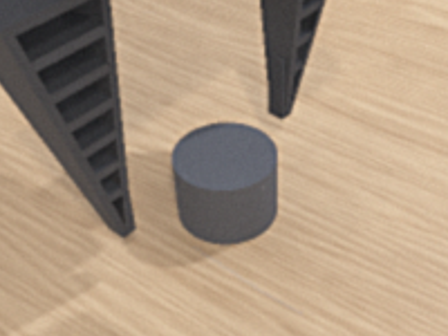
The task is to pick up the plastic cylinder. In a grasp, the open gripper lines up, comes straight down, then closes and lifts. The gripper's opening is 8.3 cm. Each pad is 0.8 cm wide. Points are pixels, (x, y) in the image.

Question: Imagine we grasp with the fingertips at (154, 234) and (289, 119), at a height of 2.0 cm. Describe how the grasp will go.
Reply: It's held firmly, and lifts cleanly.
